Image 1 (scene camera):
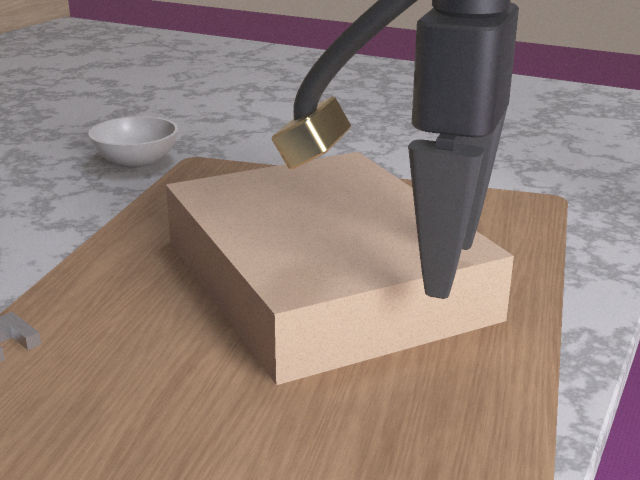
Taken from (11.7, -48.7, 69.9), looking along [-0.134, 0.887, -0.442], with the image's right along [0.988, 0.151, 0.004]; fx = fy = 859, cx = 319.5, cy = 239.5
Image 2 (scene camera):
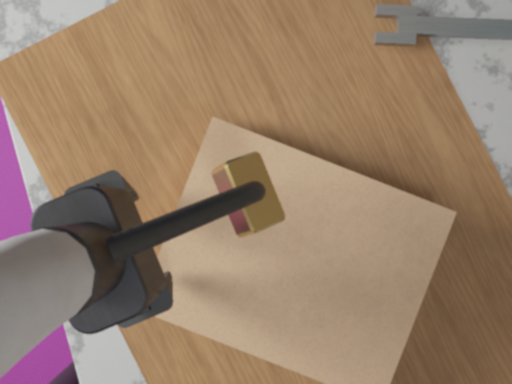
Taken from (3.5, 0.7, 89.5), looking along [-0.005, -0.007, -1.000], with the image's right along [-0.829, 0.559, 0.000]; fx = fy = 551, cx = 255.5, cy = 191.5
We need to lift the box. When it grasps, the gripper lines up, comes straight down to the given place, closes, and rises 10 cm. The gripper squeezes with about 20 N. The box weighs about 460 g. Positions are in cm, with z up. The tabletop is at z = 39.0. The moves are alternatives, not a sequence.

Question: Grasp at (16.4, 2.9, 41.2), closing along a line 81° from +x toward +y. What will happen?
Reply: It slips out as the fingers close.

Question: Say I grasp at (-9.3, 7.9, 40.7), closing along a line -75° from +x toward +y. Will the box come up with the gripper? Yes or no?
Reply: No
